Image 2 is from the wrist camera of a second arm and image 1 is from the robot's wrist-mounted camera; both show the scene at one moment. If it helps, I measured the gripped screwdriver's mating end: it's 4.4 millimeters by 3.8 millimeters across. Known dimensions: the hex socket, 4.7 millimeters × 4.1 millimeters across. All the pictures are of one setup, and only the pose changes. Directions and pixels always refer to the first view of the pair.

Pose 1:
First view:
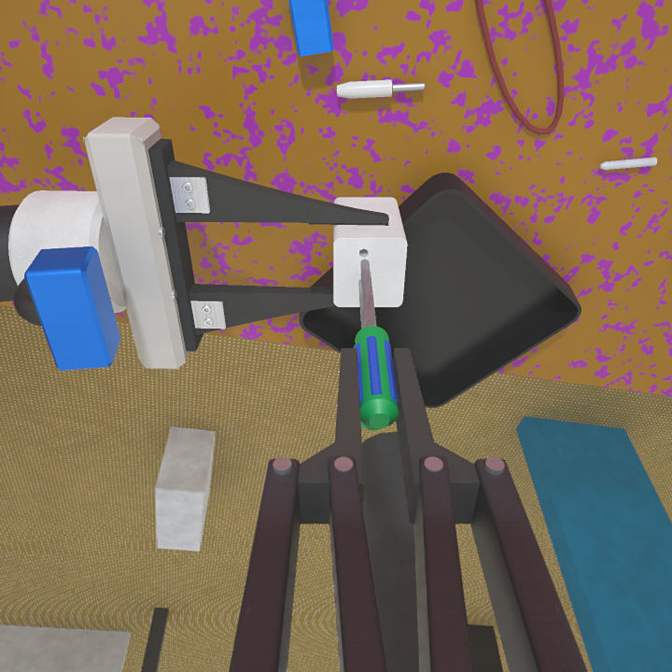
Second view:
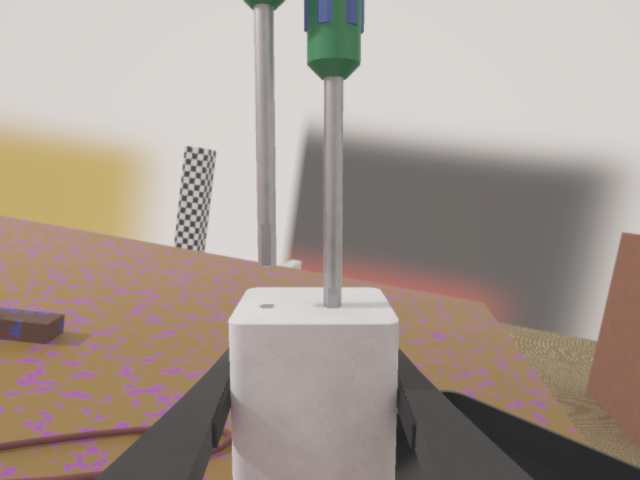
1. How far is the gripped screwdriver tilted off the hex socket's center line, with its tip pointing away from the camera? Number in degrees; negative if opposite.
0
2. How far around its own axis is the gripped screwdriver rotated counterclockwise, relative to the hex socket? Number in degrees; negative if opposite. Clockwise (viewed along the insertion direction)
0
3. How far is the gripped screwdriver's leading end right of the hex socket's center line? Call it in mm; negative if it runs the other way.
0.0
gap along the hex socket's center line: 9.8 mm

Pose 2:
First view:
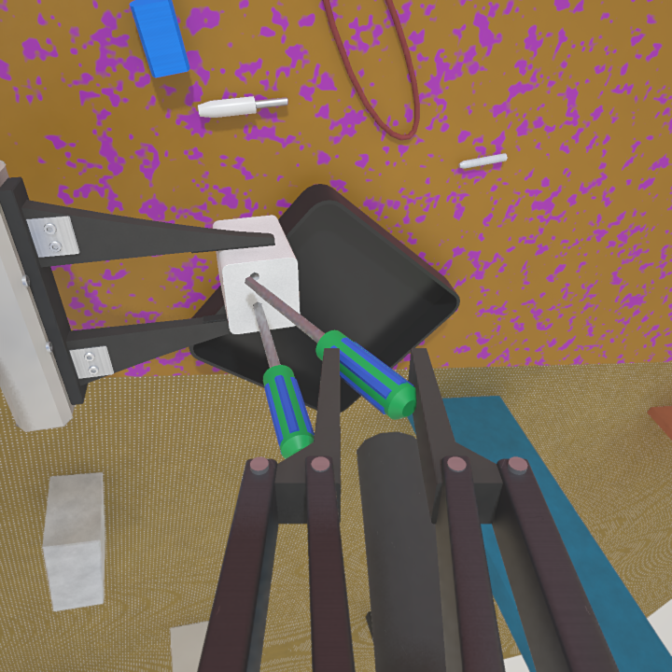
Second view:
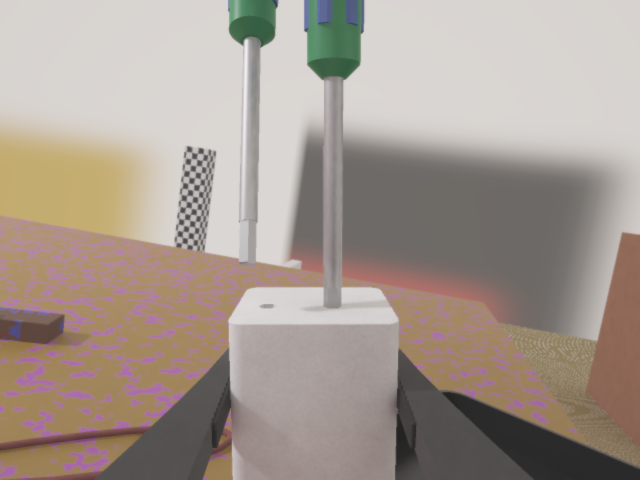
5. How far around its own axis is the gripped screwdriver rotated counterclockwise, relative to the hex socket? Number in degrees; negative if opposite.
-20
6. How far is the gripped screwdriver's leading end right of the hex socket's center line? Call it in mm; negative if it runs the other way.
-3.1
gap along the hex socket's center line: 10.8 mm

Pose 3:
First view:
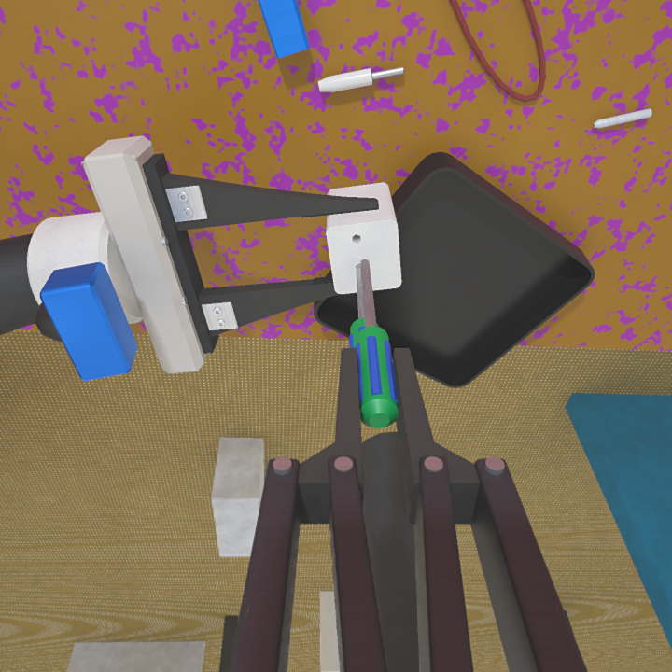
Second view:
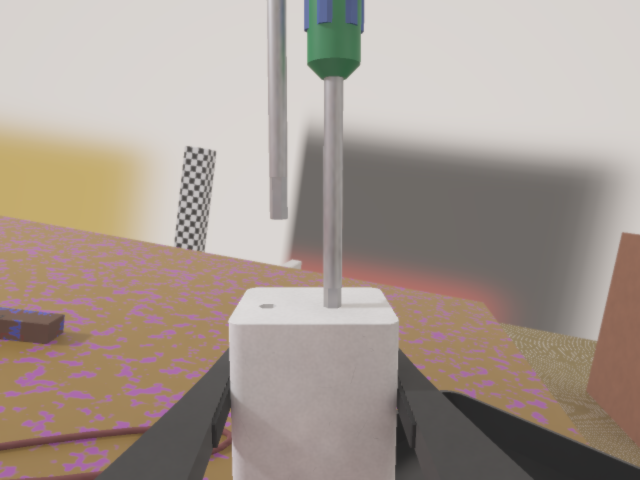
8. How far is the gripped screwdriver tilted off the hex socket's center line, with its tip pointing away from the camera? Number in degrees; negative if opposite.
0
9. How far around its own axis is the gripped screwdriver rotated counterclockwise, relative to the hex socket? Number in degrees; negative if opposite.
-7
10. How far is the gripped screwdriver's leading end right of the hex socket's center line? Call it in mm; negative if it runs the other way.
2.8
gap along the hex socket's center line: 20.6 mm

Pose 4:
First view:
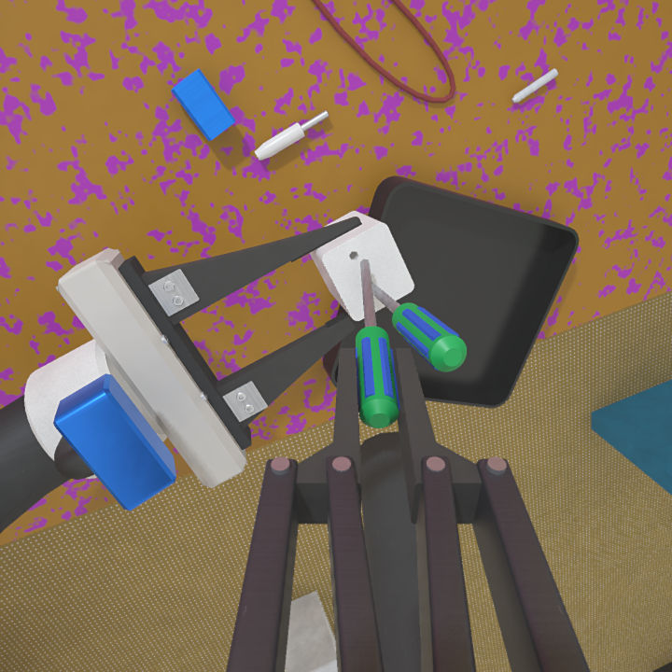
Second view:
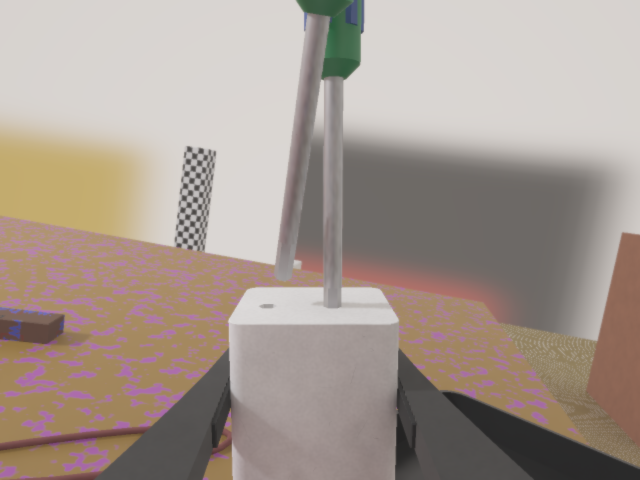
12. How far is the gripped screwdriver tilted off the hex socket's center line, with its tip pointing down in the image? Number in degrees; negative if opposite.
-16
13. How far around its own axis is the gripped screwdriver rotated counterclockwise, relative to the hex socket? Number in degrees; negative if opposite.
-4
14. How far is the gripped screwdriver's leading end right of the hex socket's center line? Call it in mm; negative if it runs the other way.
3.4
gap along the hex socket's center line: 6.6 mm

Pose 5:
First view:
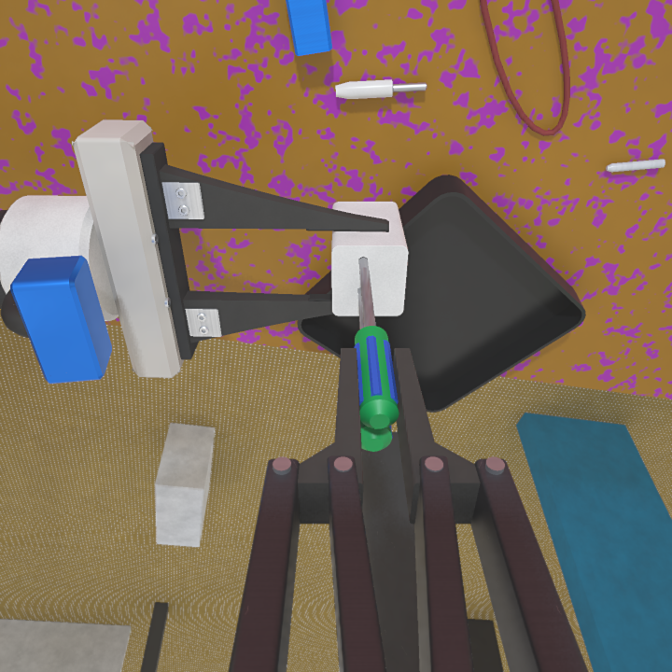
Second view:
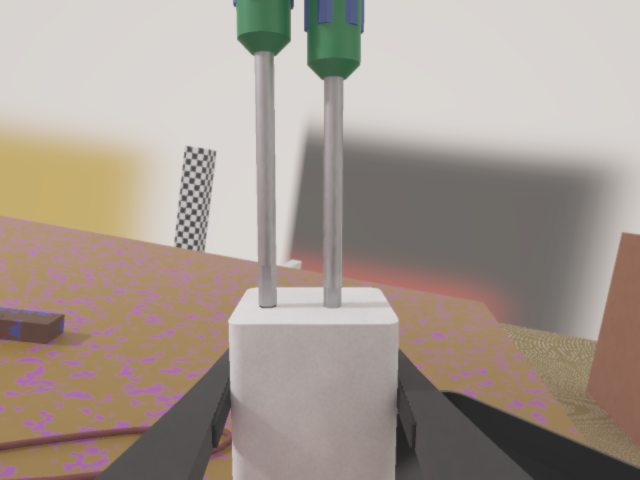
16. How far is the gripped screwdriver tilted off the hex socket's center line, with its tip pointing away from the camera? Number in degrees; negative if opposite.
0
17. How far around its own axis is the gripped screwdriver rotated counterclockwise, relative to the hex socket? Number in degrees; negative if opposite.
0
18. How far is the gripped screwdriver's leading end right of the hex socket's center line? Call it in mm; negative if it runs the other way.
0.0
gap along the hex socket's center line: 0.2 mm
